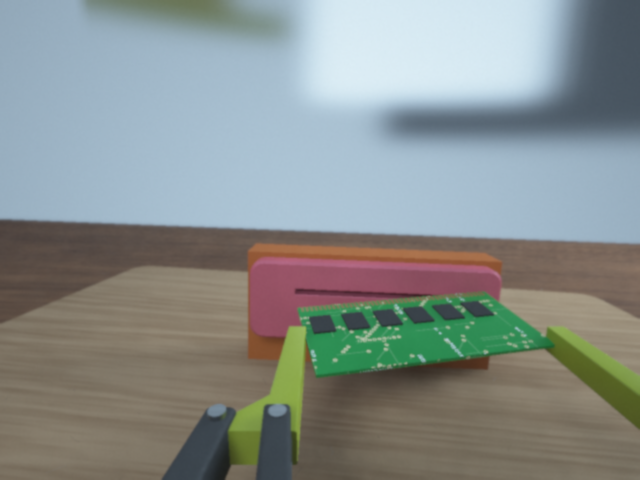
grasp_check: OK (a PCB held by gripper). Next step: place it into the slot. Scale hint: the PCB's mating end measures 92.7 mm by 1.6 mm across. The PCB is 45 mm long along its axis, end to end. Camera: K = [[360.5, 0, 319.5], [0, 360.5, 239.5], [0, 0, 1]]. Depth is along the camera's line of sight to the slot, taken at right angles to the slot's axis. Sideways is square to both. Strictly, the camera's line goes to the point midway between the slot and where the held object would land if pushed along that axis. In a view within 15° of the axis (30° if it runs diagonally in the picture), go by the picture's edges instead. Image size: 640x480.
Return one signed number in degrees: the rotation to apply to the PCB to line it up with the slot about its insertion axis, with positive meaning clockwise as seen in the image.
2

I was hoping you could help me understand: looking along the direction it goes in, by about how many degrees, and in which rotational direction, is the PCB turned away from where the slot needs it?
2° counterclockwise

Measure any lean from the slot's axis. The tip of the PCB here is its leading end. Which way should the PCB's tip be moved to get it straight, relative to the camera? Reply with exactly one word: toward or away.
away

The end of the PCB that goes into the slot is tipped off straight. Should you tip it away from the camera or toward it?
away

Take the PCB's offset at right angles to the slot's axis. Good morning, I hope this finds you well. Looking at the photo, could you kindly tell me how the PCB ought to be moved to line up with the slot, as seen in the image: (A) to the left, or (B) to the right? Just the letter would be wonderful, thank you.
A

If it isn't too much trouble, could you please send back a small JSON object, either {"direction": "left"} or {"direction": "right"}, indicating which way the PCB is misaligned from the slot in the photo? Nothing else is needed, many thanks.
{"direction": "right"}

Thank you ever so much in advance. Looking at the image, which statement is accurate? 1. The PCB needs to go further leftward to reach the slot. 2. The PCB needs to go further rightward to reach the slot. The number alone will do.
1

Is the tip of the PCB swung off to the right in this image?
No.

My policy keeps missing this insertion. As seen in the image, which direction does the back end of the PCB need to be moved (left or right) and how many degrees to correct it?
Left, 7 degrees
